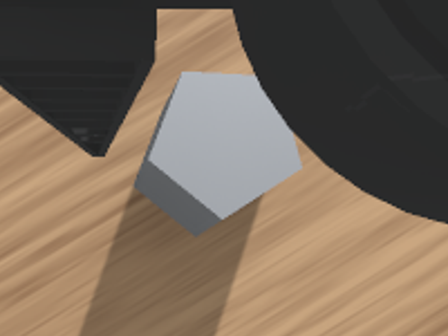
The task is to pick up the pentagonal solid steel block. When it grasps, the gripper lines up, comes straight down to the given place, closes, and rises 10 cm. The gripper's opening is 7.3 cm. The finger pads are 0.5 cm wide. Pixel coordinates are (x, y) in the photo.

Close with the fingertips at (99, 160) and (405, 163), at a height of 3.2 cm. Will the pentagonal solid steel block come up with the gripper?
Yes
